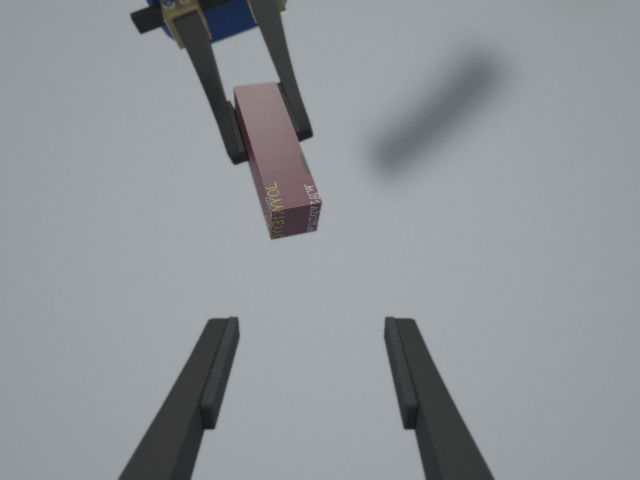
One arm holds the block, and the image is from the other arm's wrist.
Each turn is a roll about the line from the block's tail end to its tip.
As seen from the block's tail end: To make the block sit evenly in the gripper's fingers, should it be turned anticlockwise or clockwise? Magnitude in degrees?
17.0° clockwise
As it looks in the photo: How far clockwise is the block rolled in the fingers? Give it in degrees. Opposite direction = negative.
+17.0
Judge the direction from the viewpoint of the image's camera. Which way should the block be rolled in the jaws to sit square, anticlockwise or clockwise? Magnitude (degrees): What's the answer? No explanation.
17.0° anticlockwise
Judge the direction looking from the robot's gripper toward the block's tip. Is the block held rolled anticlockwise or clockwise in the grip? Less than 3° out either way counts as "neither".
Anticlockwise
